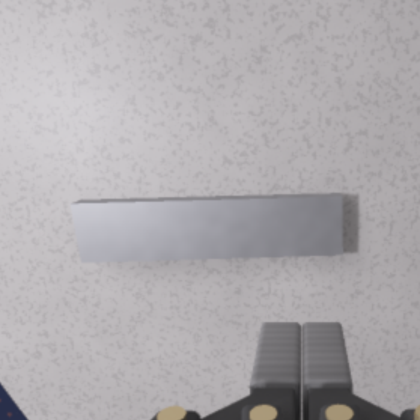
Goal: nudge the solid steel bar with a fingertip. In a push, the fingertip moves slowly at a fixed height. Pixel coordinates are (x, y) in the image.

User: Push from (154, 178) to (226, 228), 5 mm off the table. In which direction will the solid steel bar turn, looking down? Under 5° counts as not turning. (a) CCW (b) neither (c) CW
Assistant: b
